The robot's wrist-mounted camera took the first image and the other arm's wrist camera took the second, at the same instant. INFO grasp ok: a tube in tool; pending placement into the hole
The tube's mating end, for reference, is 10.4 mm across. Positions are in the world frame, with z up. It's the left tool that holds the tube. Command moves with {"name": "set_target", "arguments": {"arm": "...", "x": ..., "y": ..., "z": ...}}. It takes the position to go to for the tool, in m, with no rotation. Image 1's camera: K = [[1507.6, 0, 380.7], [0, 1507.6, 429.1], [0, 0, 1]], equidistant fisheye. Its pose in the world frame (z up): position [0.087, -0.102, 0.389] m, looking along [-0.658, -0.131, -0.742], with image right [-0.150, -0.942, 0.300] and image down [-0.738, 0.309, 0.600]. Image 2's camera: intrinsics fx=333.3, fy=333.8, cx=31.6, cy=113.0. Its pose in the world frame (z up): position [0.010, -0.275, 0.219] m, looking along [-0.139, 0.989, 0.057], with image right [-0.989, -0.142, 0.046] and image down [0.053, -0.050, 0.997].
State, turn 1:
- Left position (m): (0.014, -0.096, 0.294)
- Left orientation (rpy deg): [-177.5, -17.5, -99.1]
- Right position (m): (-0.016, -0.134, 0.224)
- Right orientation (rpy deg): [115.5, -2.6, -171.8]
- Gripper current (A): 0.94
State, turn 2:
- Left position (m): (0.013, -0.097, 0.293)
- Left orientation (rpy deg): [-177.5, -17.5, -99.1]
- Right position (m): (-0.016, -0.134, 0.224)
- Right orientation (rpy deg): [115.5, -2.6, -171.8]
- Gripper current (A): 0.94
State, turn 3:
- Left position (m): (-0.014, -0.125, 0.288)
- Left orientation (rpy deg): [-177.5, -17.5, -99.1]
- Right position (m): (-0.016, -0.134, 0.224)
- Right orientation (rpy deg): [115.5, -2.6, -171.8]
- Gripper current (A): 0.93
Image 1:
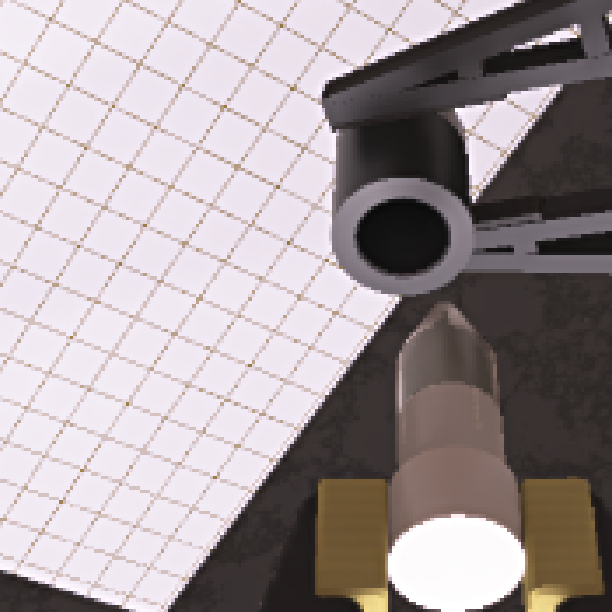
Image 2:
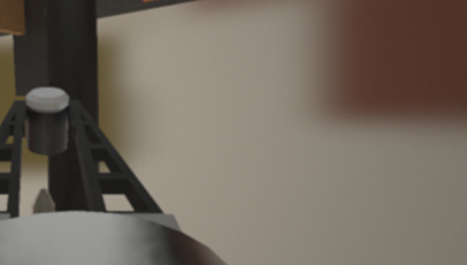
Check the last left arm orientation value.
[-177.5, -17.5, -99.1]
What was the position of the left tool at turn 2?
(0.013, -0.097, 0.293)
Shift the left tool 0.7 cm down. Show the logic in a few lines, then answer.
Now at (-0.014, -0.125, 0.288)
Move by (0.000, 0.000, -0.007)
x: -0.014 + 0.000 = -0.014
y: -0.125 + 0.000 = -0.125
z: 0.288 - 0.007 = 0.281
Answer: {"name": "set_target", "arguments": {"arm": "left", "x": -0.014, "y": -0.125, "z": 0.281}}
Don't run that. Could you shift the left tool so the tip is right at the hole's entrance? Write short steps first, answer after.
Now at (-0.014, -0.125, 0.288)
Move by (-0.002, -0.001, -0.019)
x: -0.014 - 0.002 = -0.016
y: -0.125 - 0.001 = -0.126
z: 0.288 - 0.019 = 0.269
Answer: {"name": "set_target", "arguments": {"arm": "left", "x": -0.016, "y": -0.126, "z": 0.269}}
